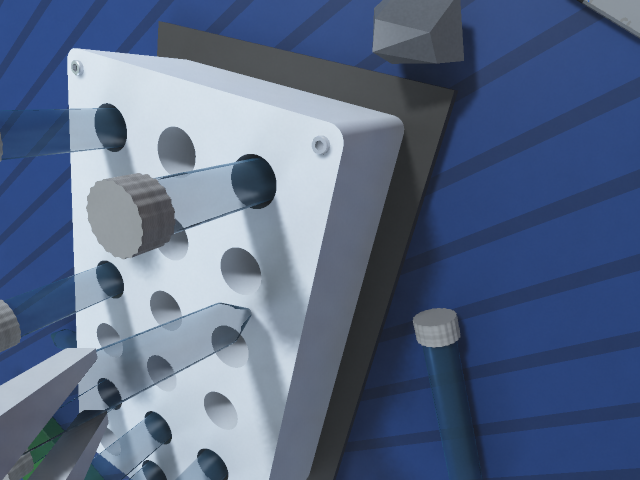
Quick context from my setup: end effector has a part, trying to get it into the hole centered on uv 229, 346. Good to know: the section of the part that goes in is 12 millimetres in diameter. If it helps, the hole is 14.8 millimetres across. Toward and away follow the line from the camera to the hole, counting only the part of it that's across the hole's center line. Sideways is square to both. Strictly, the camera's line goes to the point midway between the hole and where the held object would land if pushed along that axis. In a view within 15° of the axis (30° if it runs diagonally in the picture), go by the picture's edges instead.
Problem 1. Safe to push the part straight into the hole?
No. Swing the part's tail end 7° down in the image and 5° farther from the camera, pivoting on its tip. Move the part 5.2 mm down in the image and 15.4 mm farther from the camera. Then slide it straight in.

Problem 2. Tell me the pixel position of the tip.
[247, 312]

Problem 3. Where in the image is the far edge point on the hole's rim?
[217, 355]

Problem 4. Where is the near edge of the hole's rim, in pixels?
[242, 337]

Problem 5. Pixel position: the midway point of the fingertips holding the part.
[90, 383]

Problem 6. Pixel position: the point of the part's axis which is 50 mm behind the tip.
[91, 384]

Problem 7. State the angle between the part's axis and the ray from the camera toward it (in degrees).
41°

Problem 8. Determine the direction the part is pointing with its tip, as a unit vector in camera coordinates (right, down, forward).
[0.47, -0.13, 0.87]

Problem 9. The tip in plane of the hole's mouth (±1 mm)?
yes

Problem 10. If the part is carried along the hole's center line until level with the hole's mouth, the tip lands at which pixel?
[248, 312]
